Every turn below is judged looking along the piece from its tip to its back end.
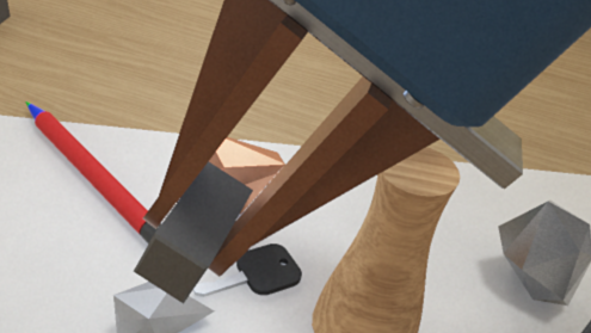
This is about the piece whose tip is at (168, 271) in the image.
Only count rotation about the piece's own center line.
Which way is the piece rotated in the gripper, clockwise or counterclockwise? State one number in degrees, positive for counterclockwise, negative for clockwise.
6

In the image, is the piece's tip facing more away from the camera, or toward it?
Toward
